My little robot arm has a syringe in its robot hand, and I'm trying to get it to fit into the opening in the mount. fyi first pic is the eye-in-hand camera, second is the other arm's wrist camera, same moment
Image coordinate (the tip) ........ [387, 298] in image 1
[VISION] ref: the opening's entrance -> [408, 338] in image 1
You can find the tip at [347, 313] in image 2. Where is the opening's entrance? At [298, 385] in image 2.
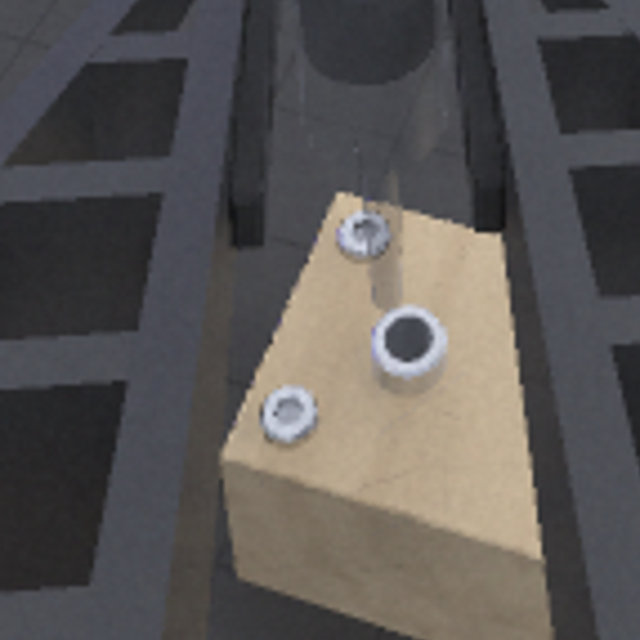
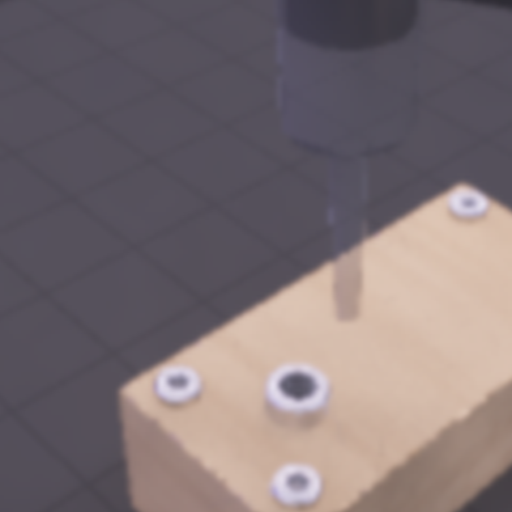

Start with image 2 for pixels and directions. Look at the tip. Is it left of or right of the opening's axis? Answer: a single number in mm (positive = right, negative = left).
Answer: 5.0
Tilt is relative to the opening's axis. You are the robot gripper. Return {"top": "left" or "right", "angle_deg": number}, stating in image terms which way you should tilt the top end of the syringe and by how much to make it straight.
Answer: {"top": "right", "angle_deg": 4.5}
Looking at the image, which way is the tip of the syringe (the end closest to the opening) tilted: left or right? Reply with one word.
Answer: right
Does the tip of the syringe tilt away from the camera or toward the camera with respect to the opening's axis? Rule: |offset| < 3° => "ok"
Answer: ok
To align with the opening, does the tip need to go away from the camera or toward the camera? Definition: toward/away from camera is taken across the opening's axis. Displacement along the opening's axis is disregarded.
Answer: away
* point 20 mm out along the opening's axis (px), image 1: [406, 223]
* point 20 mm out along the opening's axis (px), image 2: [307, 265]
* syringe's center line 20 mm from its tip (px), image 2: [348, 162]
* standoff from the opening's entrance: 17.0 mm
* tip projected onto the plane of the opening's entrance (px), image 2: [335, 412]
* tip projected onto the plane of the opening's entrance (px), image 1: [390, 394]
